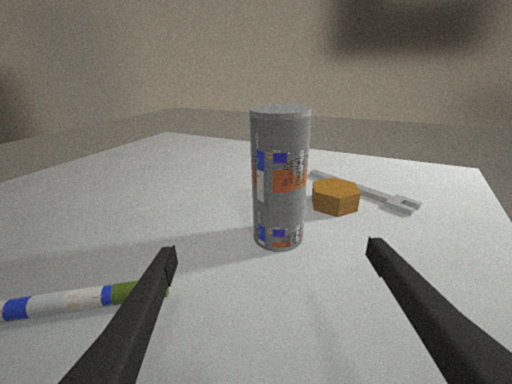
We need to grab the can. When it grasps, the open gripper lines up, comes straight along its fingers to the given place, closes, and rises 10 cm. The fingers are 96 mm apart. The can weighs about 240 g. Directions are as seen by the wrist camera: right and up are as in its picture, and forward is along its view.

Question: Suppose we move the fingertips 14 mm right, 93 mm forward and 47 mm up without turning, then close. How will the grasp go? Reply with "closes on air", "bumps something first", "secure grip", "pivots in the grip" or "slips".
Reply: slips

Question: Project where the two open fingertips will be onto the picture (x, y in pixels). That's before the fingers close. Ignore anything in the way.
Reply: [226, 173] and [337, 169]

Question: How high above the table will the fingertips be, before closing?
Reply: 85 mm
